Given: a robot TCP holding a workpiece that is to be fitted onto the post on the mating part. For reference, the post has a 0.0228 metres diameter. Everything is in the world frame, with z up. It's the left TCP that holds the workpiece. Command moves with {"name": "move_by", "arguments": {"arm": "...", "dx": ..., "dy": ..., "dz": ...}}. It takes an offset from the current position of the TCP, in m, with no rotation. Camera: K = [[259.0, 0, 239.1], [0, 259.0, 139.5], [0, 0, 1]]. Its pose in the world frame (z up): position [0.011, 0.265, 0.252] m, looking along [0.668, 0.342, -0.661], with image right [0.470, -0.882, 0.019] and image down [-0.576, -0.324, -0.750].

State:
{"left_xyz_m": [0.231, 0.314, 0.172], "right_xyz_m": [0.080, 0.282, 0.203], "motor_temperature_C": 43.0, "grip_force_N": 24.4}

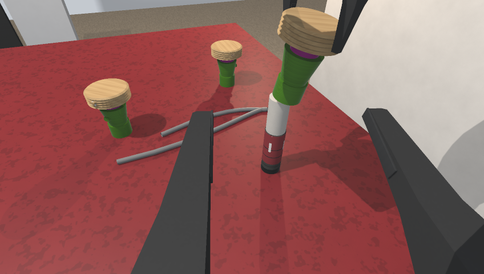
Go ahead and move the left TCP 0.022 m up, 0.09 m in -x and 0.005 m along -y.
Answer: {"name": "move_by", "arguments": {"arm": "left", "dx": -0.090, "dy": -0.005, "dz": 0.022}}
